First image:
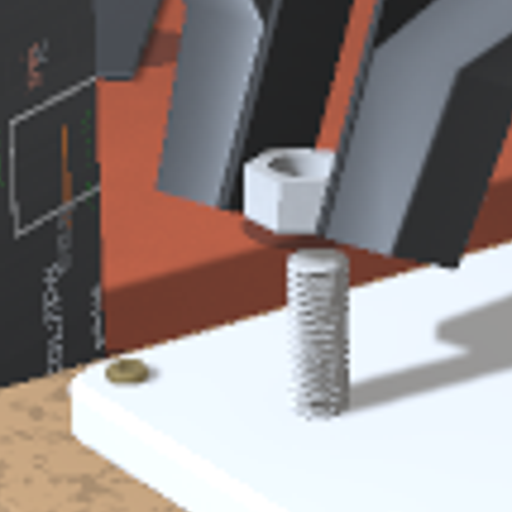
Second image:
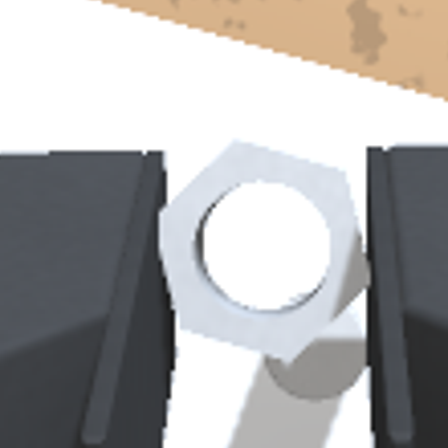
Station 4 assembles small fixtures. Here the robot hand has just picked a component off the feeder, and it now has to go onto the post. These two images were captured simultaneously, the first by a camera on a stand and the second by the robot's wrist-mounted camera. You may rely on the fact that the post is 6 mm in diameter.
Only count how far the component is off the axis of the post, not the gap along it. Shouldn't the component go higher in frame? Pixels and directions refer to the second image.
No
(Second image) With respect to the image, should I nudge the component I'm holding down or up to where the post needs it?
down
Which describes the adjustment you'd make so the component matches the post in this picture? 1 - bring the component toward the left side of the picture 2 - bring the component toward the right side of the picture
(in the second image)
2
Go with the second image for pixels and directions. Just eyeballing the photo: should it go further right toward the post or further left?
It should go further right.
